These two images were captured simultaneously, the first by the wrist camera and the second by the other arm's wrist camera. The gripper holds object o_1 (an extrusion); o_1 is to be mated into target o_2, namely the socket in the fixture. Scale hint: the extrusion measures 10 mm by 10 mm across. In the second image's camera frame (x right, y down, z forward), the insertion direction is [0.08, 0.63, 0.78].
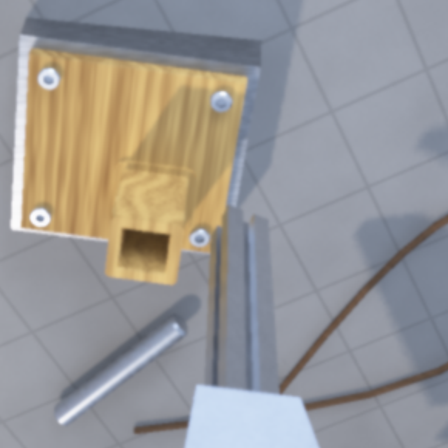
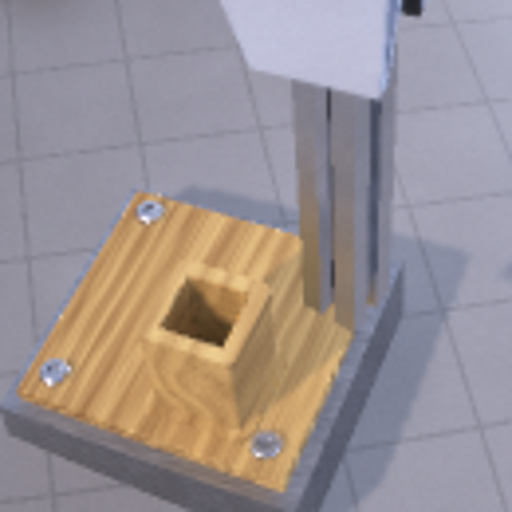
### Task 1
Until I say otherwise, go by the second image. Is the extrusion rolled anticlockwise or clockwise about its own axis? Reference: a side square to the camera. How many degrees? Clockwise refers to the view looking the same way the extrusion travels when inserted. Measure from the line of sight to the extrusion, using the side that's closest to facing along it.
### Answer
36° clockwise

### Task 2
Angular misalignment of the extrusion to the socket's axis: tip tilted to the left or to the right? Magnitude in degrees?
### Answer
0°

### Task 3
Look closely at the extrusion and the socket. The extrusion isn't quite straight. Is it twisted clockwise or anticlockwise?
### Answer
clockwise

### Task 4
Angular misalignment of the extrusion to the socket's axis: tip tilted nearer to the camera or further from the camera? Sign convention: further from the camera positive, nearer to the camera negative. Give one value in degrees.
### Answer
0
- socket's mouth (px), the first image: (144, 251)
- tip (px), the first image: (239, 228)
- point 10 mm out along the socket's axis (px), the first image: (139, 279)
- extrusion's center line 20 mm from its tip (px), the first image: (239, 286)
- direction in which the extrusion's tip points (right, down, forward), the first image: [0.04, -0.41, 0.91]
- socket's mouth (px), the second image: (204, 310)
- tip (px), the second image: (346, 298)
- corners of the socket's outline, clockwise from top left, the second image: (188, 275), (249, 293), (222, 346), (159, 326)
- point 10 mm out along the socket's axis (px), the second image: (198, 273)
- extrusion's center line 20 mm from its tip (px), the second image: (346, 220)
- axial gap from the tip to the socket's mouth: 0 mm
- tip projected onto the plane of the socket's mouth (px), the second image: (346, 298)
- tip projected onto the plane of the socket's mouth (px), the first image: (239, 228)
